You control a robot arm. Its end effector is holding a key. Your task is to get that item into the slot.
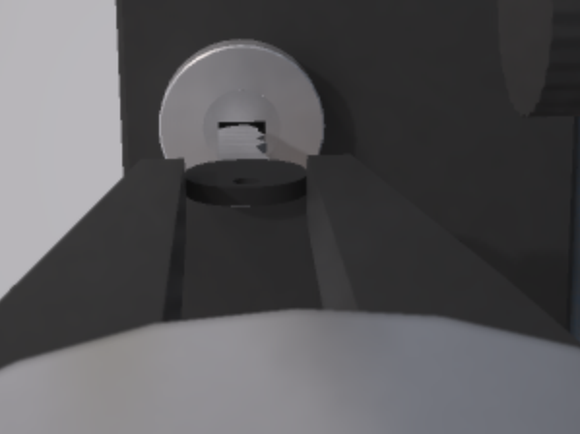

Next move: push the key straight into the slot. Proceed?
Yes. It's lined up and straight, so guide it straight in.
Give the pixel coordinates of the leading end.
(241, 130)
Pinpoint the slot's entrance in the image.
(241, 127)
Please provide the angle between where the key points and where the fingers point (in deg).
3°
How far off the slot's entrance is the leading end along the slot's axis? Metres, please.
Unclear when looking along the axis: about 0.0000 to 0.0050 m. A side view would help.
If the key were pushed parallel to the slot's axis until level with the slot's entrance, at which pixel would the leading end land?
(241, 128)
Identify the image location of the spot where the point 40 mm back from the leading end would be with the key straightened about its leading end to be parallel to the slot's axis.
(245, 181)
